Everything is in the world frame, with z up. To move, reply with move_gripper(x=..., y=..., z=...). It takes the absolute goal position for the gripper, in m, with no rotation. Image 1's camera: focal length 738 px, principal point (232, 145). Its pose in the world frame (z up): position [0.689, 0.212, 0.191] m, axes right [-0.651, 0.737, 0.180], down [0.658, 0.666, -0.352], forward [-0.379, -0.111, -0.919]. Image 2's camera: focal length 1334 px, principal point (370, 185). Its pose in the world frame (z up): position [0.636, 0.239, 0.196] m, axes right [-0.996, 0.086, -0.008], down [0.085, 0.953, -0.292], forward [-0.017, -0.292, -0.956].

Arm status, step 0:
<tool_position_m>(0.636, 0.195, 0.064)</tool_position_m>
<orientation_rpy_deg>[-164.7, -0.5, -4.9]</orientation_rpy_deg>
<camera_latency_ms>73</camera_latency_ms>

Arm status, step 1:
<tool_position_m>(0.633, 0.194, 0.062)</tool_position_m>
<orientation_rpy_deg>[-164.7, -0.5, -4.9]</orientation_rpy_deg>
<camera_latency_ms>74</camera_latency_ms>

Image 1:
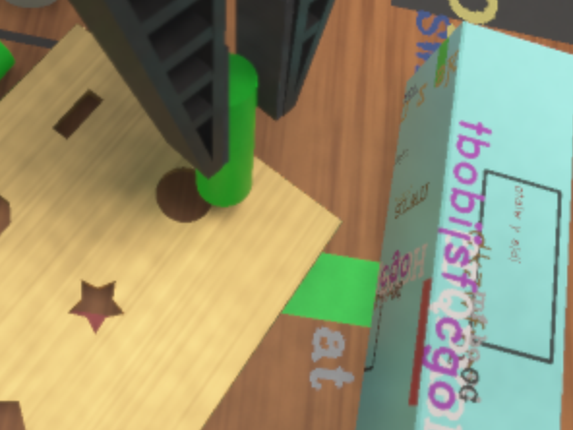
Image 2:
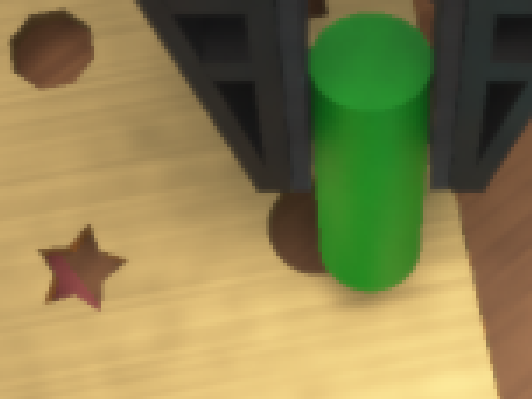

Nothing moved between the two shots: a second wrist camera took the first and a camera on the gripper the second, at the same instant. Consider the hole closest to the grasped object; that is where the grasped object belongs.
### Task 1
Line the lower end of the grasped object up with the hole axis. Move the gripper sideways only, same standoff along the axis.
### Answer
move_gripper(x=0.639, y=0.189, z=0.062)
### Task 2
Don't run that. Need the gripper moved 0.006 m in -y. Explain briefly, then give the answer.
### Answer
Now at (0.633, 0.194, 0.062)
Move by (0.000, -0.006, 0.000)
x: 0.633 + 0.000 = 0.633
y: 0.194 - 0.006 = 0.188
z: 0.062 + 0.000 = 0.062
Final answer: move_gripper(x=0.633, y=0.188, z=0.062)
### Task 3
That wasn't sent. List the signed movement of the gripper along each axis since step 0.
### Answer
(-0.003, -0.001, -0.002)
